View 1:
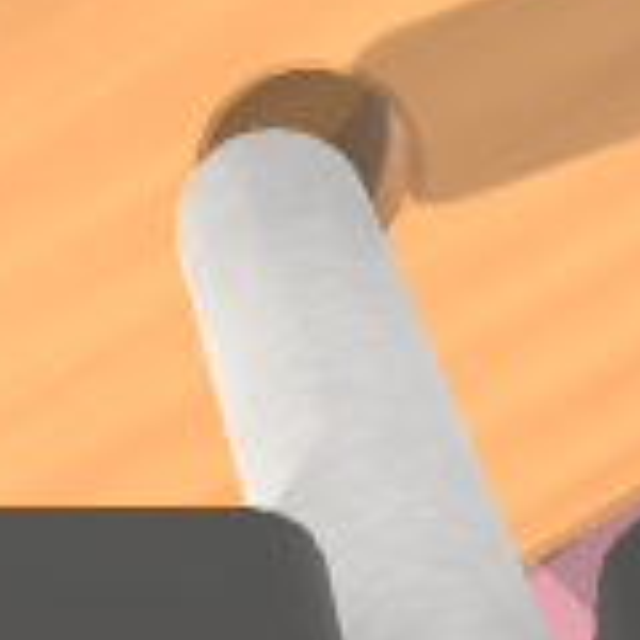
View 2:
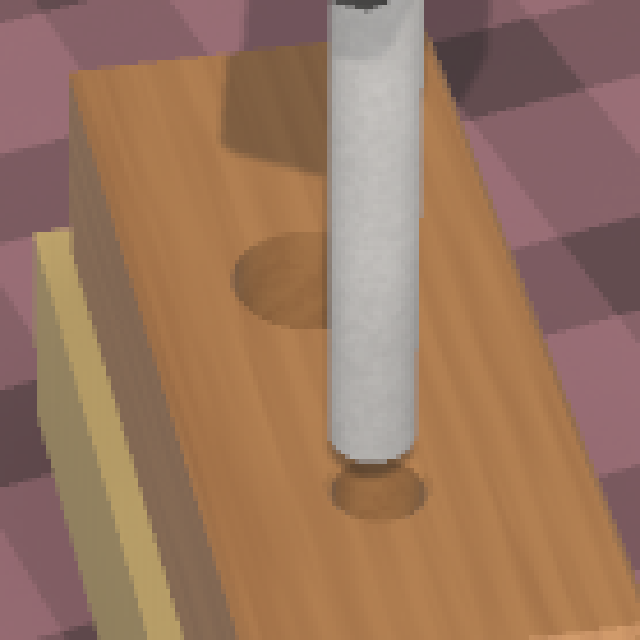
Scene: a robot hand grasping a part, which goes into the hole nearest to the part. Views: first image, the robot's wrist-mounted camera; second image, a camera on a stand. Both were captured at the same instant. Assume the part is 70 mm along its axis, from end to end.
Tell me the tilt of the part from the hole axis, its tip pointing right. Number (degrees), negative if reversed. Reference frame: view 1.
-1
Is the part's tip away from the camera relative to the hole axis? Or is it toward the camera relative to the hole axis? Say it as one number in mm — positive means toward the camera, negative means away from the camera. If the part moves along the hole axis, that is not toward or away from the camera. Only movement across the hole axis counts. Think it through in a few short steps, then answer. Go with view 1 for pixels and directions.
View 1: tip at (272, 225), hole at (309, 172)
View 2: tip at (372, 433), hole at (378, 486)
Let g be the gap along the axis, d the offset away from view 1's camera, and s the offset to the right in view 1
s ≈ -1.6 mm
In view 1 it looks 1.2 mm out along the axis: 0.28 g + 0.96 d + 0.01 s = 1.2
In view 2 it looks 3.6 mm out along the axis: 0.75 g + 0.66 s = 3.6
Solving: g = 6.2 mm, d = -0.5 mm
=> 0.5
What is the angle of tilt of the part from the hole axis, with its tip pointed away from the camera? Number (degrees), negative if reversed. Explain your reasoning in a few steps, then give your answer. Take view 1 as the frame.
If it were straight, the part would be seen about 17° from end-on
It's seen about 15° from end-on
Its rear end leans 17 - 15 = 2° toward the camera, so its tip points away from the camera
=> 2
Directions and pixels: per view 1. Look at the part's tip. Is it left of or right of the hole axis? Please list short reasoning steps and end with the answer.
Tip at (272, 225), hole at (309, 172)
Gap along the axis ≈ 6.2 mm
Pushed straight in, it lands at (257, 171)
Its miss has a component of 49.2 px left
Scale that way ≈ 31.1 px/mm
Offset = 49.2 / 31.1 = 1.6 mm
=> left
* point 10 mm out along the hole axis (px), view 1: (337, 261)
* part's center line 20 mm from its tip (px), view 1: (334, 406)
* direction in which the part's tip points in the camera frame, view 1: [-0.01, -0.37, 0.93]
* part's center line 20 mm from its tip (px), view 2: (374, 201)
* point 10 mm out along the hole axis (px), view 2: (383, 377)
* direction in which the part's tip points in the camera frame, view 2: [0.02, 0.69, 0.72]
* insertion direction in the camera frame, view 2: [-0.01, 0.68, 0.73]
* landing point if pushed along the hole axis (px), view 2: (369, 500)
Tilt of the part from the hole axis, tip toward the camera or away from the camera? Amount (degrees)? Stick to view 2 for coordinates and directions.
1° toward
